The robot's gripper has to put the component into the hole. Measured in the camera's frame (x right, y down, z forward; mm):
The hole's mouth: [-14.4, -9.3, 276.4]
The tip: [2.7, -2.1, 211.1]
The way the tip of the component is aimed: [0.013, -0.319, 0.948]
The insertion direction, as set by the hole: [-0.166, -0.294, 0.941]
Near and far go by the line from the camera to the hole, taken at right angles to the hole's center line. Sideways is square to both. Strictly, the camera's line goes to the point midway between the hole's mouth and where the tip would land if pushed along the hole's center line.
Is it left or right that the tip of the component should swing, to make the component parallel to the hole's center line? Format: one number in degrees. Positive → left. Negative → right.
10

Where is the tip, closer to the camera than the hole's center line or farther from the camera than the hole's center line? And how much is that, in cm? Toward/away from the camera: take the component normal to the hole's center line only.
closer, 0.86 cm

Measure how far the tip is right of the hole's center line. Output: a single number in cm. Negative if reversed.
1.11
